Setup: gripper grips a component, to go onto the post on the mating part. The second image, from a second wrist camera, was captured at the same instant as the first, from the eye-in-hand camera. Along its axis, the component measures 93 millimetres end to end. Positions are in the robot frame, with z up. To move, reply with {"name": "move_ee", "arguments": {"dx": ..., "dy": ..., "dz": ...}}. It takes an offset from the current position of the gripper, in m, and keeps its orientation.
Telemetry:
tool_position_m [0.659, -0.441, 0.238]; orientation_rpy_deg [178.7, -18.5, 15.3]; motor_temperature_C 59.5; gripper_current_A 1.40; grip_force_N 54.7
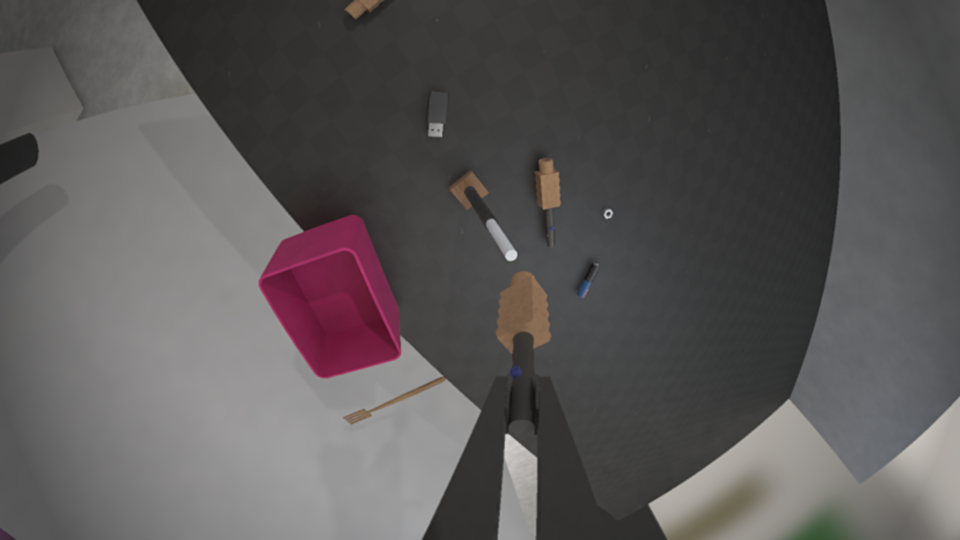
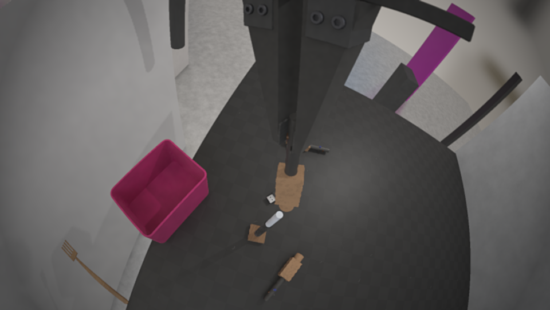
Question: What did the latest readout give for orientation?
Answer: [178.7, -18.5, 15.3]
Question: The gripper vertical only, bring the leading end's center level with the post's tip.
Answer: {"name": "move_ee", "arguments": {"dx": 0.000, "dy": 0.000, "dz": -0.029}}
